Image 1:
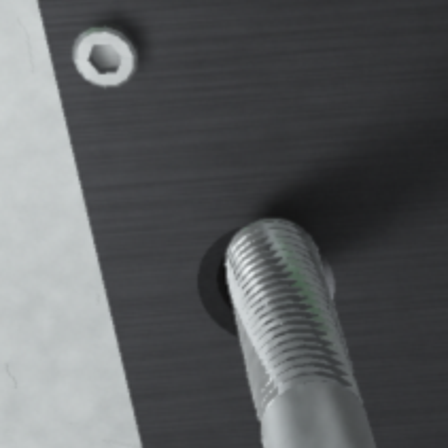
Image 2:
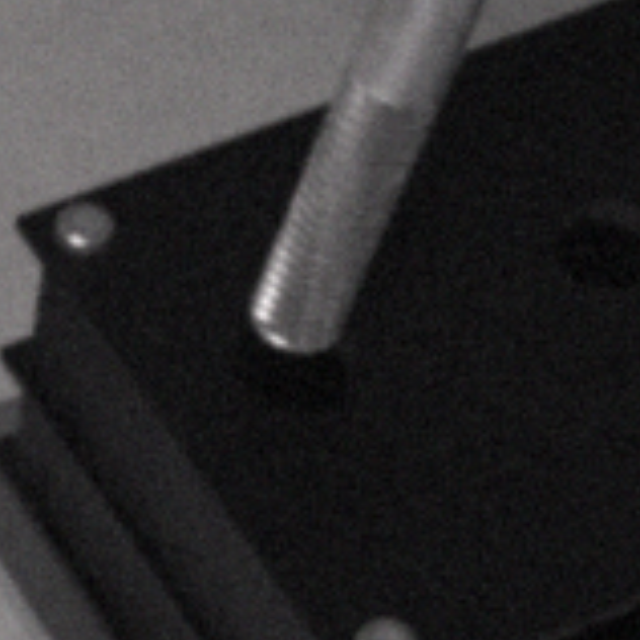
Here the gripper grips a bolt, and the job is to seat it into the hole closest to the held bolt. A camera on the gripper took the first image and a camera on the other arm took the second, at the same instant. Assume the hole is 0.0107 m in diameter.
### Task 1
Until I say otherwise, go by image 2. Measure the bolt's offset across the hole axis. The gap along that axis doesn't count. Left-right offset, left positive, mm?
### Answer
2.2 mm

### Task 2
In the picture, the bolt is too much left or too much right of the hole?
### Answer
Too much left

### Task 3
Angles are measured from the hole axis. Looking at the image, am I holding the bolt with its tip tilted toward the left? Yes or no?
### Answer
Yes

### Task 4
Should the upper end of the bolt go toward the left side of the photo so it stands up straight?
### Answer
Yes

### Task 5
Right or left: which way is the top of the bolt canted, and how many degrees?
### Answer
Right, 6 degrees

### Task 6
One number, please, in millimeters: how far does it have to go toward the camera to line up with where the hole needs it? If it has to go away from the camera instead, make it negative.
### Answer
+4.1 mm

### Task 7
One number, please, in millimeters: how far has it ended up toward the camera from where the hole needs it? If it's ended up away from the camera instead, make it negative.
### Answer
-4.1 mm

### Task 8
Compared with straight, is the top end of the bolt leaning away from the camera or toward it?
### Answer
Away
